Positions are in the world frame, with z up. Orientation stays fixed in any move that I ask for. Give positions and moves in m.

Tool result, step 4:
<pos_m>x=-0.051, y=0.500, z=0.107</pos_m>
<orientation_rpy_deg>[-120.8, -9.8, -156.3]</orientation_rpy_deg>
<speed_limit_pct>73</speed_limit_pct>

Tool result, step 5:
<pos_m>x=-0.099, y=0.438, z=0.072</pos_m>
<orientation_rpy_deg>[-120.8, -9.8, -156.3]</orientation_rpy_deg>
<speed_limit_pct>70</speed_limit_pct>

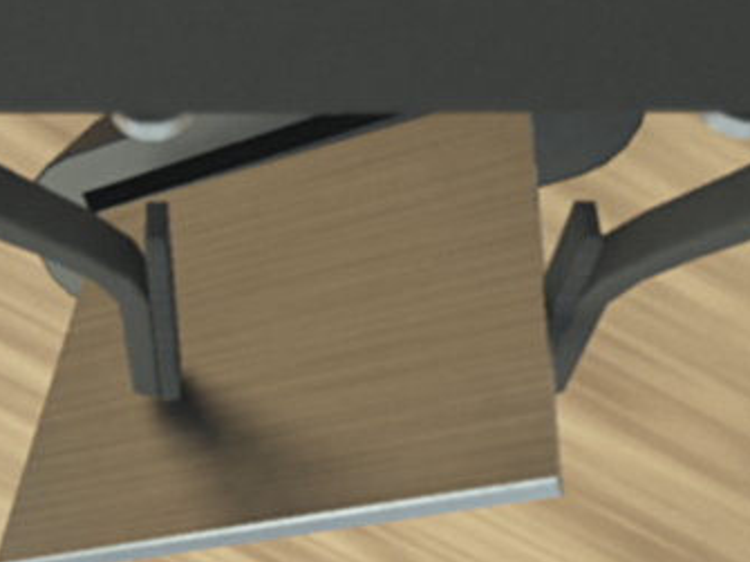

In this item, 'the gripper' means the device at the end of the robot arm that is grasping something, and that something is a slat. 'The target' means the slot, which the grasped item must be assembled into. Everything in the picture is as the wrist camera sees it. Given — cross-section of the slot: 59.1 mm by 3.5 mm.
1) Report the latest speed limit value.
70%

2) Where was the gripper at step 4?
x=-0.051, y=0.500, z=0.107

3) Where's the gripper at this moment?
x=-0.099, y=0.438, z=0.072

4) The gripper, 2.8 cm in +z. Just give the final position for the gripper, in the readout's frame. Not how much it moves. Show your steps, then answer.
Now at x=-0.099, y=0.438, z=0.072
Move by x=0.000, y=0.000, z=0.028
x: -0.099 + 0.000 = -0.099
y: 0.438 + 0.000 = 0.438
z: 0.072 + 0.028 = 0.100
Final answer: x=-0.099, y=0.438, z=0.100
